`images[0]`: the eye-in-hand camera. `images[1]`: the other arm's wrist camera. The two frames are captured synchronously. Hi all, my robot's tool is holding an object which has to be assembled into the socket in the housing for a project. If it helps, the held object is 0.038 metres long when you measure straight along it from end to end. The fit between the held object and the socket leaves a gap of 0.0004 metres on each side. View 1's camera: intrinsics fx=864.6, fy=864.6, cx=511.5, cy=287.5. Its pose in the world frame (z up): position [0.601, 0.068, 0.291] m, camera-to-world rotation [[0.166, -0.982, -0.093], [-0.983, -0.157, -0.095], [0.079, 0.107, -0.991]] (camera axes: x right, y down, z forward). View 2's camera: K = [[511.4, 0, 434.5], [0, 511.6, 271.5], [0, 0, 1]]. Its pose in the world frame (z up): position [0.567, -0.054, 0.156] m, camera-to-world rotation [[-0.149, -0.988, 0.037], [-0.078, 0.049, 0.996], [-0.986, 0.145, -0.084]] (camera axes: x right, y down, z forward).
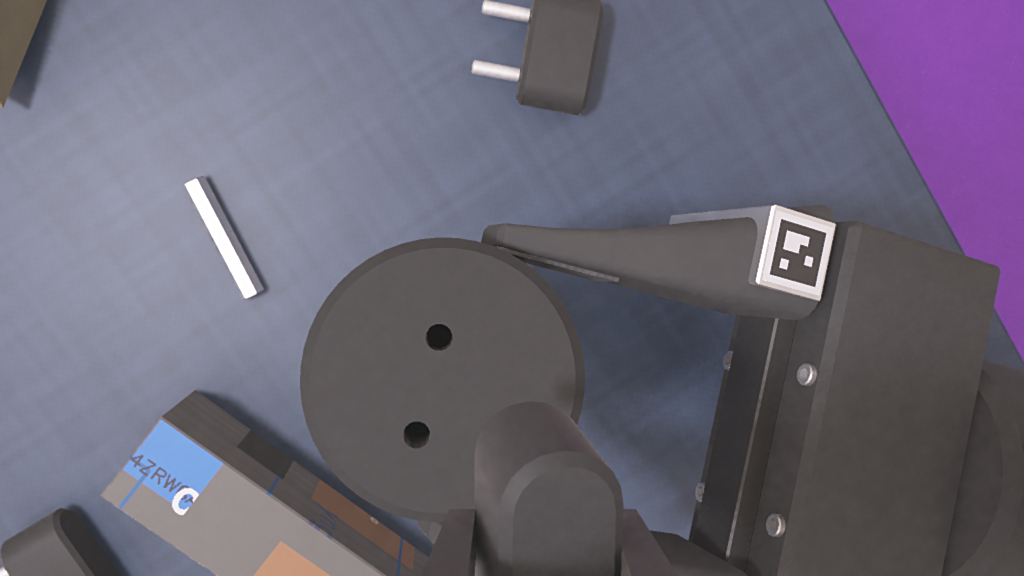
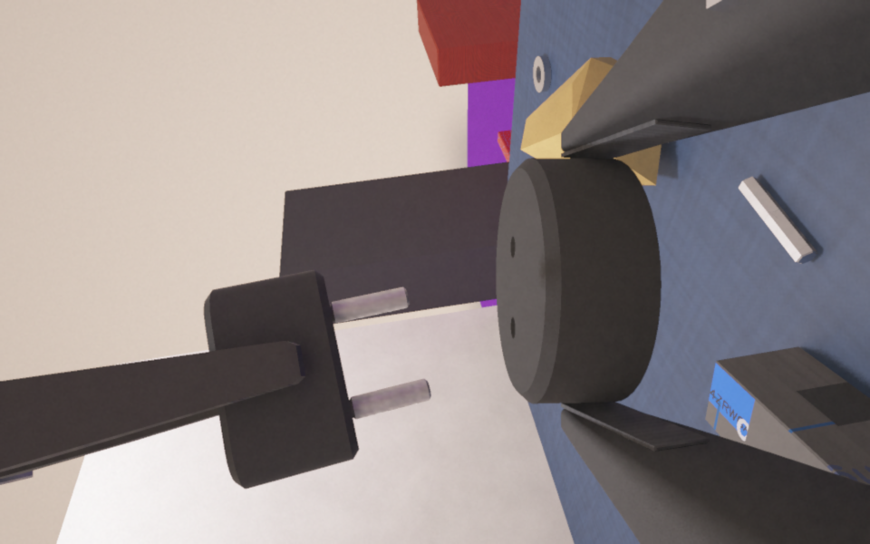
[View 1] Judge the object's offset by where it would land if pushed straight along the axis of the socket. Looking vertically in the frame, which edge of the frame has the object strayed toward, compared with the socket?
The bottom edge
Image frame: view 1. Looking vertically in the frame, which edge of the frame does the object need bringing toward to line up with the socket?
The top edge
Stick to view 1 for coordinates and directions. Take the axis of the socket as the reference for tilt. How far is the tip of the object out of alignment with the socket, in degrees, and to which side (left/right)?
7 degrees, left
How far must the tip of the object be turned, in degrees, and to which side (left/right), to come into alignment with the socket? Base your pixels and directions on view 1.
7 degrees, right
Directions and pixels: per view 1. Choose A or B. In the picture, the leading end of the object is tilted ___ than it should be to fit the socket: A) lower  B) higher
B
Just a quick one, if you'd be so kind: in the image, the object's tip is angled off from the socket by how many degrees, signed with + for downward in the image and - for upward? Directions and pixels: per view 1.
-13°
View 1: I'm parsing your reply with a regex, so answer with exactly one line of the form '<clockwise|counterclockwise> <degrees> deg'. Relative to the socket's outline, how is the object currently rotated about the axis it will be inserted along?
counterclockwise 14 deg
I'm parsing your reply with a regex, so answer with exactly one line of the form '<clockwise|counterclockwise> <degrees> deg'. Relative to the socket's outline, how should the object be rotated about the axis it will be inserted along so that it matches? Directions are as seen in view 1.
clockwise 14 deg
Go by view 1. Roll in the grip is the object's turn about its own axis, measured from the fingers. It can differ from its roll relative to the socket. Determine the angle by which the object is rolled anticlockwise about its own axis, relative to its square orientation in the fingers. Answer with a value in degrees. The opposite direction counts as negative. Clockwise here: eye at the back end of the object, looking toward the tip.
0
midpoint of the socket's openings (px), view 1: (427, 385)
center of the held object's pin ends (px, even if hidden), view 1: (506, 477)
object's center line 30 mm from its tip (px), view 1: (548, 567)
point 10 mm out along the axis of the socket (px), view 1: (426, 390)
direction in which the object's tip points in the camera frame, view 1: [-0.19, -0.19, 0.96]
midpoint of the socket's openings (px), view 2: (512, 287)
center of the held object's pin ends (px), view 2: (417, 342)
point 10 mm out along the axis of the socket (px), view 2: (470, 287)
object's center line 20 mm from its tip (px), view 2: (318, 365)
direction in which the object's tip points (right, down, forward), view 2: [0.96, -0.20, 0.21]
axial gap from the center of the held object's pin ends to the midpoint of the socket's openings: 22.9 mm
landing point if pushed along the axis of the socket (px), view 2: (529, 340)
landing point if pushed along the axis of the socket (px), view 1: (497, 455)
